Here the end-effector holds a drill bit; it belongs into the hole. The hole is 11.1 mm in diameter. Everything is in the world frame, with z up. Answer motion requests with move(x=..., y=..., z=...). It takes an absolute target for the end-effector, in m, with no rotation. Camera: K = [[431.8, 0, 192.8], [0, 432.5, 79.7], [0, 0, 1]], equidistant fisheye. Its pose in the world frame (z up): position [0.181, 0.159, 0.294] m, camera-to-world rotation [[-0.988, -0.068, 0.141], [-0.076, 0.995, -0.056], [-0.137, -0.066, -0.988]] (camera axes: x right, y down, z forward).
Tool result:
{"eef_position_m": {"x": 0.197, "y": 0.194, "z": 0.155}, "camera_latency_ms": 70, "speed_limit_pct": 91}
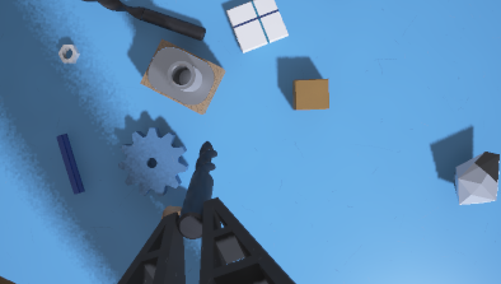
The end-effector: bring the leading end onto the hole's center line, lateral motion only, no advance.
move(x=0.217, y=0.155, z=0.155)

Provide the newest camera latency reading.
70 ms
